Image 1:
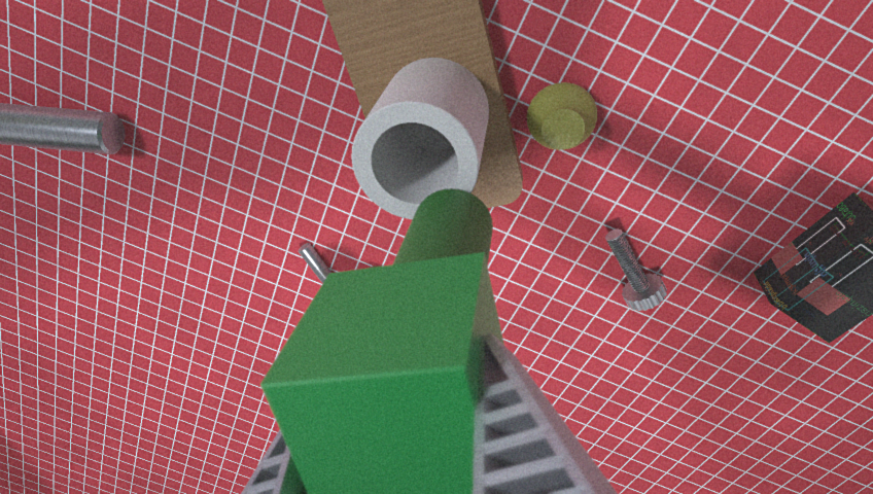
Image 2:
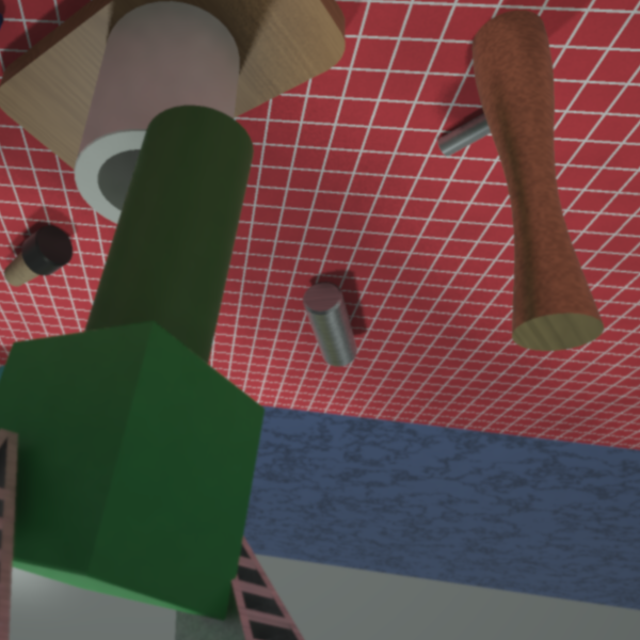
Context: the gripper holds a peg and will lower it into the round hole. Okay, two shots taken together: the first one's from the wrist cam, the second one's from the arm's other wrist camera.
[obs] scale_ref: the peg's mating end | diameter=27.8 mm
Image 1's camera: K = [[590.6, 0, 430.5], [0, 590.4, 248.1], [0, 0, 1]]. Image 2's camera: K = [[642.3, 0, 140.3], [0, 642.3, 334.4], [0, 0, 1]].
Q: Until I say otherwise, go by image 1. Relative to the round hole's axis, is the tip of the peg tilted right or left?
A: right
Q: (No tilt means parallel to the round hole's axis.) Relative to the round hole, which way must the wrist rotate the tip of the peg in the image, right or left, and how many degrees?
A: Left, 2 degrees
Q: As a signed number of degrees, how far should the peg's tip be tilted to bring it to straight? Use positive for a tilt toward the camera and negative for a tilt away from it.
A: +6°
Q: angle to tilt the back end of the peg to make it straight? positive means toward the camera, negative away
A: -6°
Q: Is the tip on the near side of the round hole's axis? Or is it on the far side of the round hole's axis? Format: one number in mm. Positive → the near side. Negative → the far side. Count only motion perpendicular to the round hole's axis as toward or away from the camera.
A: -16.7
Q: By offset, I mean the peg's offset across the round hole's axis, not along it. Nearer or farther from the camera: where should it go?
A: nearer
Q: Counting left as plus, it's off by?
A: -18.9 mm
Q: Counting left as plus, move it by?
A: 18.9 mm
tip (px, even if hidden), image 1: (453, 223)
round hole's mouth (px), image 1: (414, 164)
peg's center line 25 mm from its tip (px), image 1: (444, 256)
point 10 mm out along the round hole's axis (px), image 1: (409, 177)
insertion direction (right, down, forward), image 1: [0.15, -0.54, 0.83]
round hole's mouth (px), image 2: (148, 187)
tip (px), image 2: (200, 140)
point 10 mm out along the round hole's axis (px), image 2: (143, 214)
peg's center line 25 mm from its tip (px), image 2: (179, 220)
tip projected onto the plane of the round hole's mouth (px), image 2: (200, 137)
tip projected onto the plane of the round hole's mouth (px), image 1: (454, 221)
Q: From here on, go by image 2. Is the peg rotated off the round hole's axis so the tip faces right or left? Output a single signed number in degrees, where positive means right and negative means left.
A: 5
